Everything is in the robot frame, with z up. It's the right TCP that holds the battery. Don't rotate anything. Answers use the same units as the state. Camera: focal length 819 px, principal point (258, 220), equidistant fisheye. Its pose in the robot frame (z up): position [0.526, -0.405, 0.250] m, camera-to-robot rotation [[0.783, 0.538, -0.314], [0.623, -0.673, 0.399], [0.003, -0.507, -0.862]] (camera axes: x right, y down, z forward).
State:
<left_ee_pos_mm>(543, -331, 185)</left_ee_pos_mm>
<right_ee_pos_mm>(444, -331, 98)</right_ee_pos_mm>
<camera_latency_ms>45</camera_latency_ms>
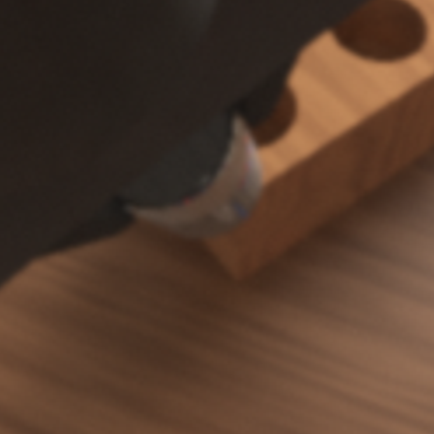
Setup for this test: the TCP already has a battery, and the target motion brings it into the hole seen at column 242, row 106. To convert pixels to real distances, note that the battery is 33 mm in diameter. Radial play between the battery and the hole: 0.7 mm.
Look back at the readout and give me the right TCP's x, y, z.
(444, -331, 98)
